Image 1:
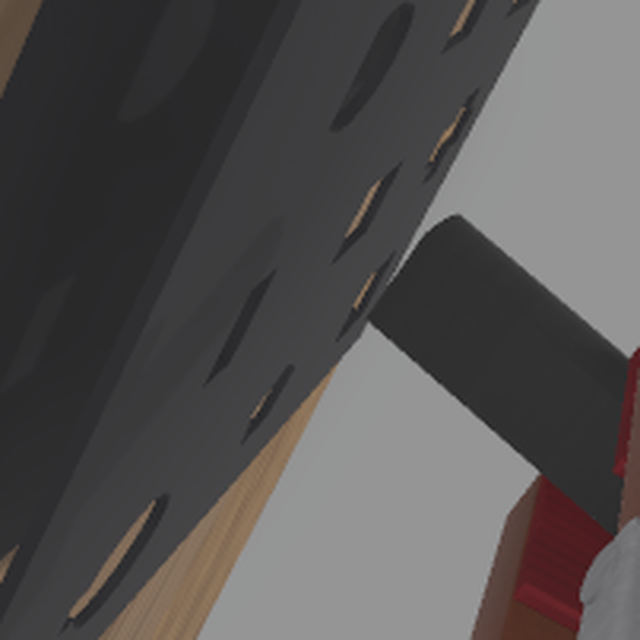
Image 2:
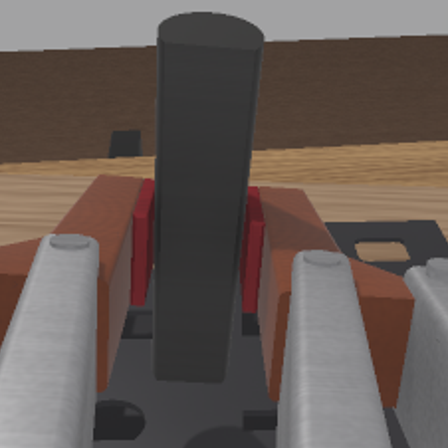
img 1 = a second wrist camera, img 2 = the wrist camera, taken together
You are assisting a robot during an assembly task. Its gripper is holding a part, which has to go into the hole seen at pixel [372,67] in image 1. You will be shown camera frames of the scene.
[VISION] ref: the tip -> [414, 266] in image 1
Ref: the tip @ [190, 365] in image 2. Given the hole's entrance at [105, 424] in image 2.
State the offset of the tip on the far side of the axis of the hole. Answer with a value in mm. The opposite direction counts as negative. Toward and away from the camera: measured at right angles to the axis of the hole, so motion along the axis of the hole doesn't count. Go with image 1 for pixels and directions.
7.6

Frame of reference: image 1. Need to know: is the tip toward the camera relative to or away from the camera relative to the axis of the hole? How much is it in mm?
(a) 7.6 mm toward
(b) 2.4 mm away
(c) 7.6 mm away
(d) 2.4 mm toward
c

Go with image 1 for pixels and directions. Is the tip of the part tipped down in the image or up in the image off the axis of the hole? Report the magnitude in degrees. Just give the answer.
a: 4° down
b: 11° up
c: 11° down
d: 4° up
b

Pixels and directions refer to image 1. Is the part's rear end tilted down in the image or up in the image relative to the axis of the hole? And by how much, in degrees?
Down, 11°

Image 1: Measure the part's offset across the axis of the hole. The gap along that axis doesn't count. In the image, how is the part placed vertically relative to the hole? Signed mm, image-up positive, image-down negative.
-16.5 mm

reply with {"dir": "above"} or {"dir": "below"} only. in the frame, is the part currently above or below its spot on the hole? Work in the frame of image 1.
{"dir": "below"}

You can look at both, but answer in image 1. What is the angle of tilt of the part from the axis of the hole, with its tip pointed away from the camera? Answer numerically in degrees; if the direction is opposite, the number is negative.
9
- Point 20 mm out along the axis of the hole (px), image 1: [536, 158]
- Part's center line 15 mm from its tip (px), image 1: [515, 354]
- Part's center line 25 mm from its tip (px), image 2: [196, 268]
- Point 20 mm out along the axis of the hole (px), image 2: [94, 342]
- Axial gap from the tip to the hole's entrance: 14.0 mm
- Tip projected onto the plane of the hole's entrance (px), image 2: [193, 422]
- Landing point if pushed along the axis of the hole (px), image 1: [302, 205]
